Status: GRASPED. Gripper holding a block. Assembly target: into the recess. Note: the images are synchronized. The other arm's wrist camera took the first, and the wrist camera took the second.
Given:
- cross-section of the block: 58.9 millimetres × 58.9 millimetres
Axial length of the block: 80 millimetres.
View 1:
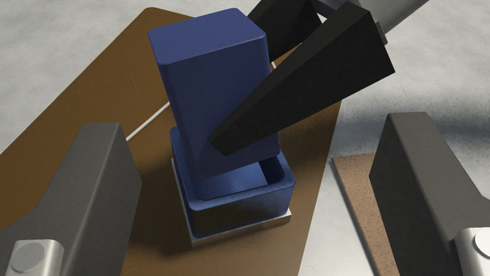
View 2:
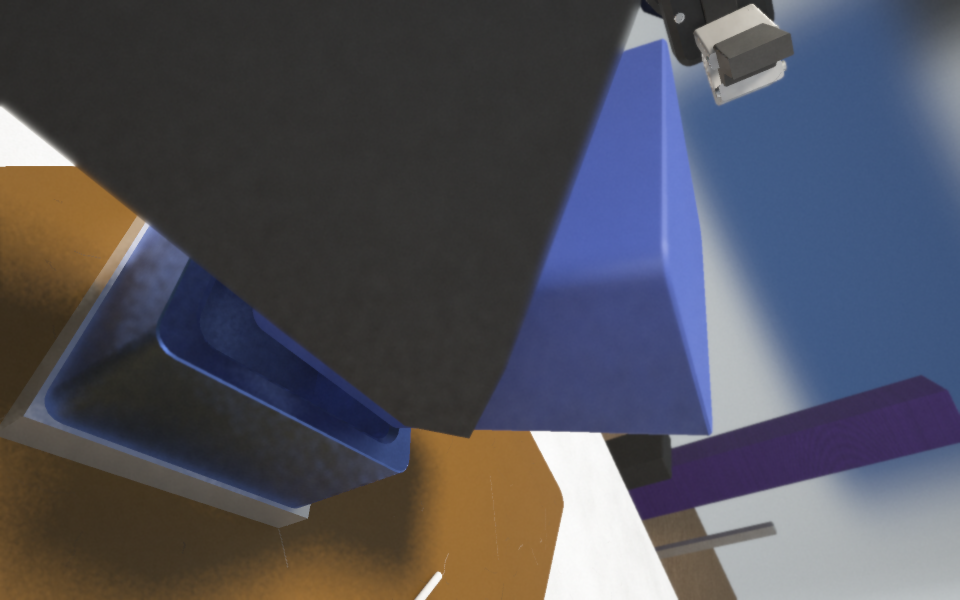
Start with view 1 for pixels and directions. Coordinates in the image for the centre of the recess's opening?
[230, 154]
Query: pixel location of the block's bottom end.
[227, 143]
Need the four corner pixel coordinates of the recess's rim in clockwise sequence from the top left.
[180, 132], [255, 117], [284, 178], [199, 200]
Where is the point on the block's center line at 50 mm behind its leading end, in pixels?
[213, 79]
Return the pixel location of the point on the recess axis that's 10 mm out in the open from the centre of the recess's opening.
[230, 146]
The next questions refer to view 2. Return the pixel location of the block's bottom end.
[373, 287]
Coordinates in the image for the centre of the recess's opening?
[330, 302]
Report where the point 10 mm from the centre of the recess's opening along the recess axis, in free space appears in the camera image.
[357, 288]
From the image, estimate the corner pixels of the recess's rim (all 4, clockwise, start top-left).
[268, 165], [404, 286], [393, 443], [198, 332]
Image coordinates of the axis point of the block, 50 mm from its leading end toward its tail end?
[546, 263]
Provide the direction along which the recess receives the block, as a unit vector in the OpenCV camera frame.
[-0.84, 0.40, 0.37]
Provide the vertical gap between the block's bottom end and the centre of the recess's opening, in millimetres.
13.9 mm
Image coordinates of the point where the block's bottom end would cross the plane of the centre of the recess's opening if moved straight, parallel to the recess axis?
[336, 307]
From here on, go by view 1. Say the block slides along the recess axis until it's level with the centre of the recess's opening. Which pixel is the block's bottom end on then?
[227, 155]
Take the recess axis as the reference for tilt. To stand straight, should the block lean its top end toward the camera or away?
toward
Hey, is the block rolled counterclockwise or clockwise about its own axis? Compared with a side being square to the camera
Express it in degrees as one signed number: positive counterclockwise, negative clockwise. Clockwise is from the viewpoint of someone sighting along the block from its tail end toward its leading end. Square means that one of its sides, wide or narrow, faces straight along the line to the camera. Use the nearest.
8
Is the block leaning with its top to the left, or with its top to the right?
Top to the left
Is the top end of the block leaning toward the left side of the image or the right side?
Left side
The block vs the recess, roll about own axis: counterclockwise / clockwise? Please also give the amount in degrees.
0 degrees
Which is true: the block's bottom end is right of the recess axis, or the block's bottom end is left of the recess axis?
left
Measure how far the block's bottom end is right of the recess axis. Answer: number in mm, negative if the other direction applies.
-2.1
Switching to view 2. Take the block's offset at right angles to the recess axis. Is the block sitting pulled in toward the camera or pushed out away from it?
Pushed out away from the camera, 1.2 mm.
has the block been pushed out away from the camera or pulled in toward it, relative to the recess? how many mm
pushed out away from the camera, 1.2 mm
